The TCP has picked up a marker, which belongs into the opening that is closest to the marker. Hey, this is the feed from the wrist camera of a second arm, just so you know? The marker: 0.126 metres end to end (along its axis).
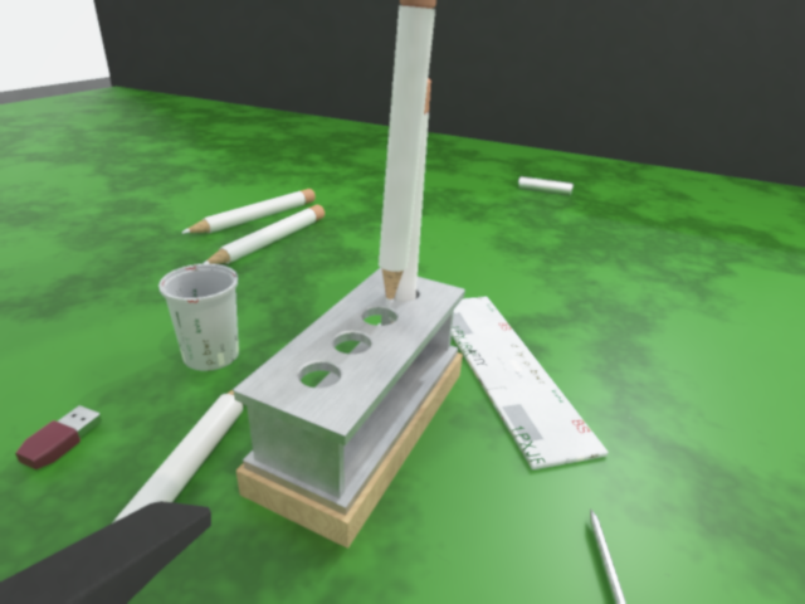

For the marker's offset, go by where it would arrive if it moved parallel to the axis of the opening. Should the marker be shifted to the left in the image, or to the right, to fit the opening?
It should be shifted to the left.

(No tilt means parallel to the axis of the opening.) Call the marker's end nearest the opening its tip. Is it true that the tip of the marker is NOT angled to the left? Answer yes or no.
no

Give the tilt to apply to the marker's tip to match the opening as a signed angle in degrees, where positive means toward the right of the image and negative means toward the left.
+3°

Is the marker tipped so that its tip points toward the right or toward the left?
Its tip points toward the left.

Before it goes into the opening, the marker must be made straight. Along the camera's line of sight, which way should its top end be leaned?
Toward the camera

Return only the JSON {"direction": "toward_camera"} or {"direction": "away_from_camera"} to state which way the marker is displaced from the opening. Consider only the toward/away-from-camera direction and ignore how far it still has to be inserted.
{"direction": "away_from_camera"}

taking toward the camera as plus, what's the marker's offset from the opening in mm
-3 mm

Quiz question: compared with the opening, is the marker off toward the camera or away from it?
Away from it
